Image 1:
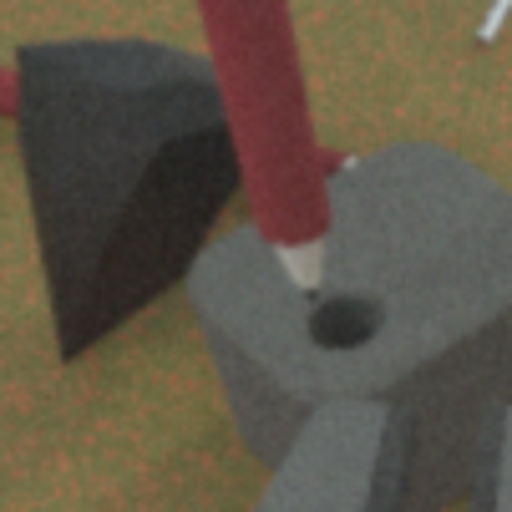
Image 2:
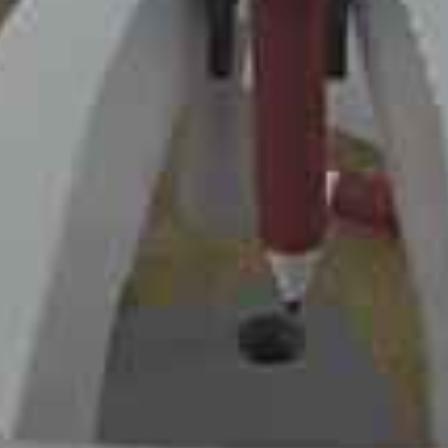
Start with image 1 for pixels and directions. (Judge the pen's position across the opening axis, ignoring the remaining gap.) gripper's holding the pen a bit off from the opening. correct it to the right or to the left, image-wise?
to the right
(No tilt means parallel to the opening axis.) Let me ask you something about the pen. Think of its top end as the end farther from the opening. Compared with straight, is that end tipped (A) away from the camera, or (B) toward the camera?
B
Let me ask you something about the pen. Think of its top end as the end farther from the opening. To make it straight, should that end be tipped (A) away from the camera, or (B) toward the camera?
A
